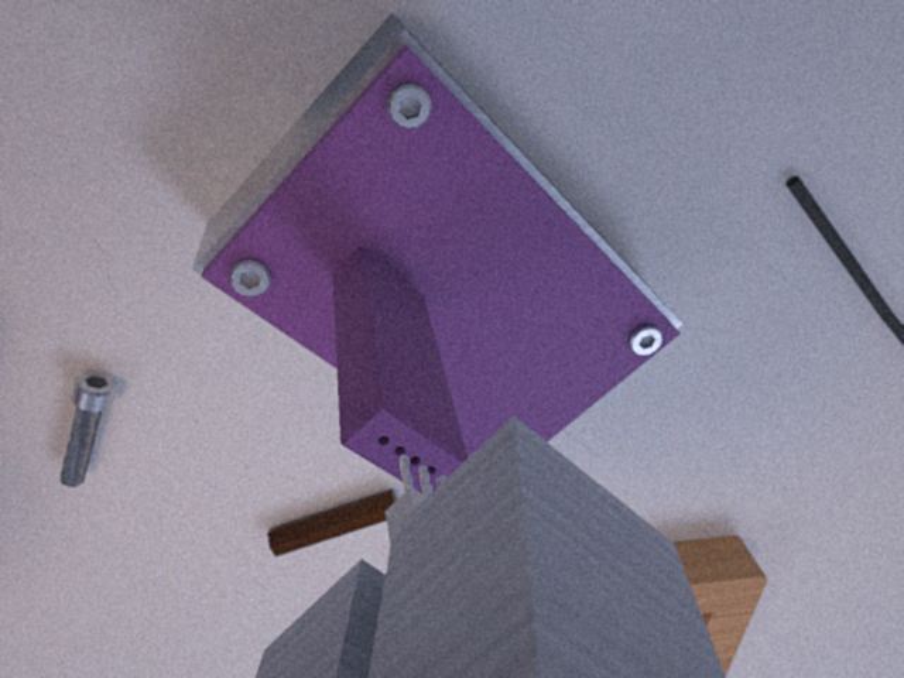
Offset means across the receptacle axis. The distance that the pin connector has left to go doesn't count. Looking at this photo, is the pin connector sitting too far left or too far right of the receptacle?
It's sitting too far right.

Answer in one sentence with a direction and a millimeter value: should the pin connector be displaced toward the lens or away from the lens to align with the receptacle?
It should be displaced 4.2 mm away from the lens.

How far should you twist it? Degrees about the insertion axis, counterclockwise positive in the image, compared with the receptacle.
-4.4

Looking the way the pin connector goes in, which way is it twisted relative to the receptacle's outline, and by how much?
Counterclockwise, 4.4°

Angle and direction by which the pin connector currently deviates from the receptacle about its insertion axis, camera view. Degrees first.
4.4° counterclockwise
